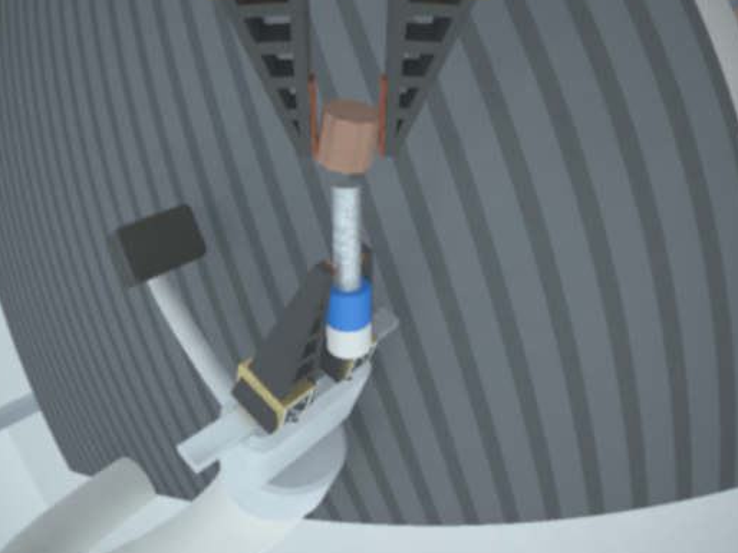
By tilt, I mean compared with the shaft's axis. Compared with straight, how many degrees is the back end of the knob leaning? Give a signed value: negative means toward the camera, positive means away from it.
-16°

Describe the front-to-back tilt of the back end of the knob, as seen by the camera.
Leaning toward the camera

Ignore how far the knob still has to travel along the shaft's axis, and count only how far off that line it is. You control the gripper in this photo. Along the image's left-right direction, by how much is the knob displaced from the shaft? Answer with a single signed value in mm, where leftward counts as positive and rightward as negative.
+1 mm

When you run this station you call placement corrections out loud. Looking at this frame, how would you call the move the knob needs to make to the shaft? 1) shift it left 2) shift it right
2

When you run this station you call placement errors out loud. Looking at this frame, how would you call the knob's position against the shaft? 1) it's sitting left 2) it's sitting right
1

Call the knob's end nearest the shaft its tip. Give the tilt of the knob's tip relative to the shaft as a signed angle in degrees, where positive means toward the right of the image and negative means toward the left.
-10°

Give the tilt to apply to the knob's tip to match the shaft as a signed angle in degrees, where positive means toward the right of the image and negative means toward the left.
+10°

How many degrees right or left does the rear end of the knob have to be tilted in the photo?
10° left.
